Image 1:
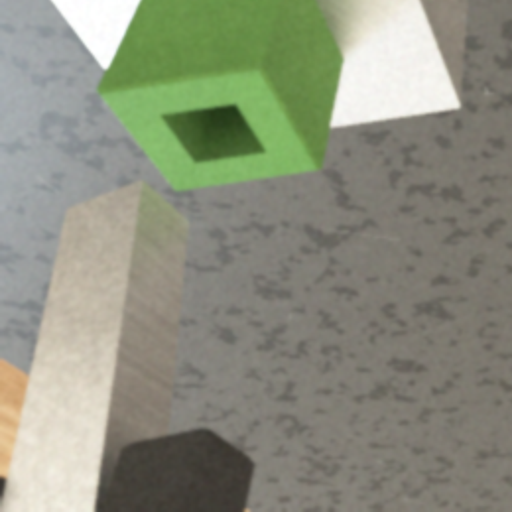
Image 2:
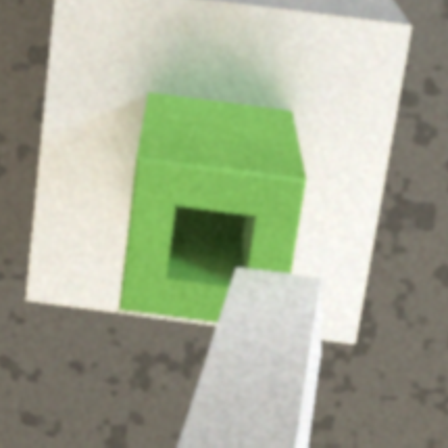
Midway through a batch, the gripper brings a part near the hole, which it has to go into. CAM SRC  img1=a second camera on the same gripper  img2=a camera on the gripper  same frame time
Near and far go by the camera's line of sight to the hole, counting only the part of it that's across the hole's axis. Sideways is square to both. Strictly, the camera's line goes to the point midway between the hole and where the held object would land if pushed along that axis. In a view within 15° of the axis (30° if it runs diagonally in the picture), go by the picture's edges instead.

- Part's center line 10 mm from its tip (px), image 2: (264, 370)

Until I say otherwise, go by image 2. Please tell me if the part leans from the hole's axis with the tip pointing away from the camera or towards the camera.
Away
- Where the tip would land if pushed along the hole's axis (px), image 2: (271, 256)

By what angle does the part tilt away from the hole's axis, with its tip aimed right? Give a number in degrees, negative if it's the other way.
11

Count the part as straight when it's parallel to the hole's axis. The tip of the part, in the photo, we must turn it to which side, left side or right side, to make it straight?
left
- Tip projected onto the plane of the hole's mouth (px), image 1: (157, 142)

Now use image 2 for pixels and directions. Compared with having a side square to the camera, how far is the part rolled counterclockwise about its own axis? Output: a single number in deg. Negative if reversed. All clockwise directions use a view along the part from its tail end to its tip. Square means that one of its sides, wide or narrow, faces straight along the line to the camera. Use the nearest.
10

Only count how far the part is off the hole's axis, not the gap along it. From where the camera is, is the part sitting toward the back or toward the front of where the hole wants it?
back

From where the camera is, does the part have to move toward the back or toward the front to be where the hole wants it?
front
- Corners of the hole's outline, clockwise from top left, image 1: (159, 115), (235, 103), (267, 152), (195, 163)
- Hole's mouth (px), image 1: (214, 134)
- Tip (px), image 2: (278, 311)

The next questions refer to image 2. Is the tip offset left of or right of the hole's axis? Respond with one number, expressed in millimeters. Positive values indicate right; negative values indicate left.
6.8

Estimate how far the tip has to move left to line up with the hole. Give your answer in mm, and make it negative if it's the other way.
6.8
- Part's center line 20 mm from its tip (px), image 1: (104, 378)
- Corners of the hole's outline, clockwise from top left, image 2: (175, 205), (256, 215), (245, 289), (165, 278)
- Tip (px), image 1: (130, 214)

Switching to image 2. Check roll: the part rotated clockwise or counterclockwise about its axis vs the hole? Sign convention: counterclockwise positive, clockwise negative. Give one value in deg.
7

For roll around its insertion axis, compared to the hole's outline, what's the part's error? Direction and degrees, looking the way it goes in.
Counterclockwise 7°
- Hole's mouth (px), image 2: (210, 247)
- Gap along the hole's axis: 10.5 mm

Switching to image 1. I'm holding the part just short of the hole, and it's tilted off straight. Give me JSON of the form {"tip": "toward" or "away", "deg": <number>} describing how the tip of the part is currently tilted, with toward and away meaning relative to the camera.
{"tip": "away", "deg": 6}
